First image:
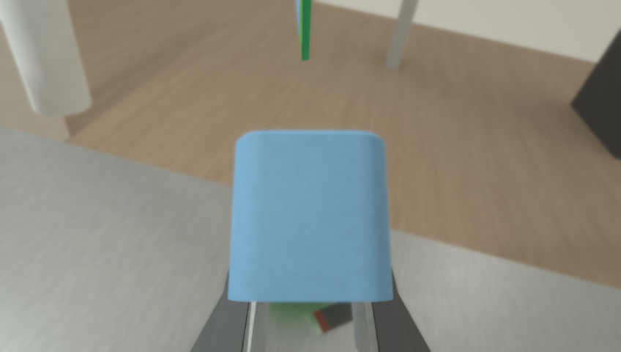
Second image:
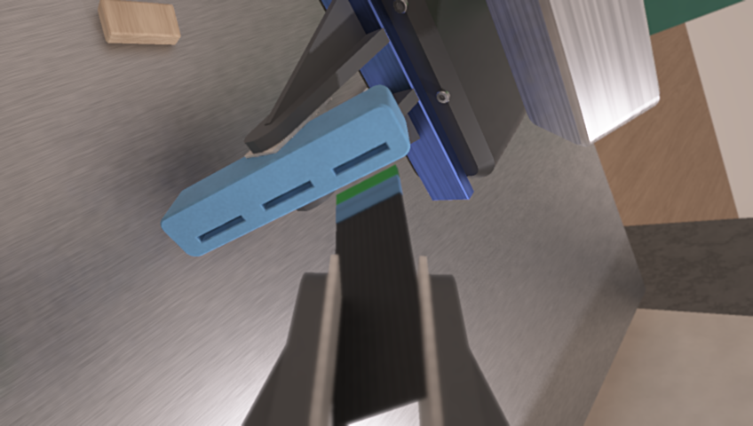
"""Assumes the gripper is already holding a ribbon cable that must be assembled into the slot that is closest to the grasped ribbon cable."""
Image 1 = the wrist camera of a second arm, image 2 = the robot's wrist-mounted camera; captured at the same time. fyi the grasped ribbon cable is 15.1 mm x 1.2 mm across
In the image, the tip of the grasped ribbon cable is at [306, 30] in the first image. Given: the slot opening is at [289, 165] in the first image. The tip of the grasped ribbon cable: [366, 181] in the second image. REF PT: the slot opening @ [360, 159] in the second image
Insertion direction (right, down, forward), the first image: [0.00, 0.97, -0.24]
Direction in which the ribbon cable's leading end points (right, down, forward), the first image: [0.10, 0.97, -0.24]
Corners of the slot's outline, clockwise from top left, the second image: [331, 169], [385, 142], [389, 148], [335, 175]
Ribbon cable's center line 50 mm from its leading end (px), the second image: [381, 398]
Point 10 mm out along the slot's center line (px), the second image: [359, 177]
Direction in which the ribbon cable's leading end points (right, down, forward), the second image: [-0.06, -0.62, 0.79]
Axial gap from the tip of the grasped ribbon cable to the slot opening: 18.2 mm
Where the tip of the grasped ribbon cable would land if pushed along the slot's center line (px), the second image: [366, 146]
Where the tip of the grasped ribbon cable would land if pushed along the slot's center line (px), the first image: [305, 158]
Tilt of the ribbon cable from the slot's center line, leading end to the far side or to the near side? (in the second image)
Near side
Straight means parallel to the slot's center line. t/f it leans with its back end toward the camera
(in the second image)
false
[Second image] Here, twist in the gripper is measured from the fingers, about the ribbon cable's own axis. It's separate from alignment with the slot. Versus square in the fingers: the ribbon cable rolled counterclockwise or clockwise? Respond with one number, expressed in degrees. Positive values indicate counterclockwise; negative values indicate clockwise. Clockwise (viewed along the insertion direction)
30
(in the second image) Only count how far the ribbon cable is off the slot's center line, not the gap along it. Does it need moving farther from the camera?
Yes.
